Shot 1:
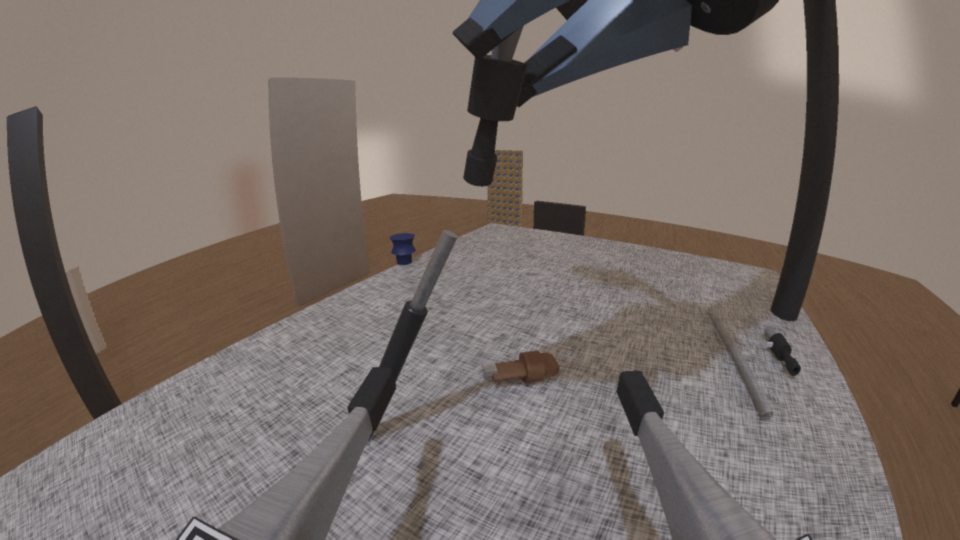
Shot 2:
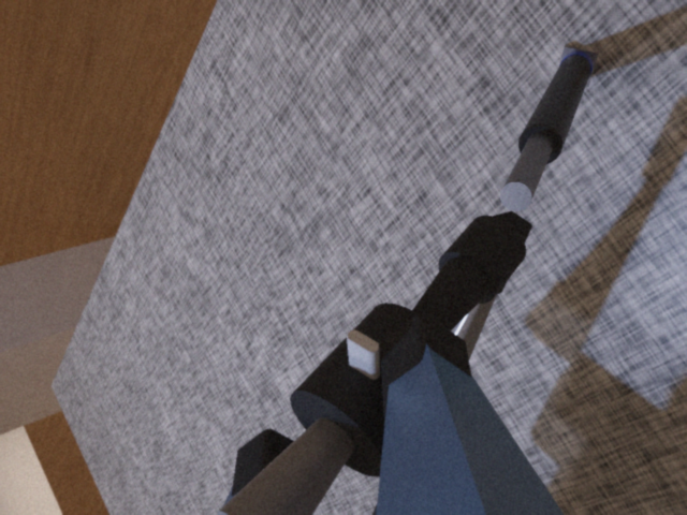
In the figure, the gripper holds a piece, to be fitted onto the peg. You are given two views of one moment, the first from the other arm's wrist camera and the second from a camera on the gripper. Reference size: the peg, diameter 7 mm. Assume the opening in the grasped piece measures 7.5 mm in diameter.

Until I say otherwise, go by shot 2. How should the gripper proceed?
Swing the piece's rear end 12 degrees right and 24 degrees towards the camera, pivoting on its leading end. Shift the piece 1.2 mm away from the camera. Then slide it straight on.
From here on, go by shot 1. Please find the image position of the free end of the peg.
[450, 233]
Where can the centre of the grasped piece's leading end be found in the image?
[477, 179]
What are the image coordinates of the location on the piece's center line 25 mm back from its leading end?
[488, 123]
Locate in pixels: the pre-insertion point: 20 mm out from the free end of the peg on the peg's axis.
[470, 191]
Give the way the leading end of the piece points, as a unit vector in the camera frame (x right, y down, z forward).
[-0.17, 0.73, 0.66]
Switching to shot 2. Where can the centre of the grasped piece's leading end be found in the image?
[498, 240]
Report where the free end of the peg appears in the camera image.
[515, 196]
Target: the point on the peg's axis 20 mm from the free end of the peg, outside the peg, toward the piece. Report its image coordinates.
[499, 232]
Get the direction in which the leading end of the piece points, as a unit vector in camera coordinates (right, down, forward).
[0.61, -0.62, 0.50]
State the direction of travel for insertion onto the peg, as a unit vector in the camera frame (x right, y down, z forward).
[0.36, -0.43, 0.83]
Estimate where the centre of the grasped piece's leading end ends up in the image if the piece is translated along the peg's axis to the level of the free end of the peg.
[519, 193]
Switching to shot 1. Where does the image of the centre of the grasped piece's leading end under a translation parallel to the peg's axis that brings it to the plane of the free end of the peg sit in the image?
[451, 233]
